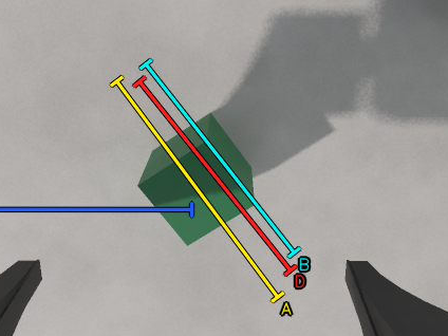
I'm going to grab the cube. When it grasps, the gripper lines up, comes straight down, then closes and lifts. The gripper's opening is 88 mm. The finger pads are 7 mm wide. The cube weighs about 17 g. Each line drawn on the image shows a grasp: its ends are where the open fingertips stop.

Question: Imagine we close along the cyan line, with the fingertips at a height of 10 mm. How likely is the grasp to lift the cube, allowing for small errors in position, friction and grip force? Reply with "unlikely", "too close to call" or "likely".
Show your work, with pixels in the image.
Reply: Open fingertips: [145, 64] and [294, 252]
Way in: clear.
The fingers overlap it by 16 mm from their tips.
Width at the pads: 26 mm
Once gripped, the pads press on it head-on.
Weight: about 17 g
Center of mass: [199, 175], 9 mm horizontally from the middle of where it's gripped
The pads can hold that.
Answer: likely
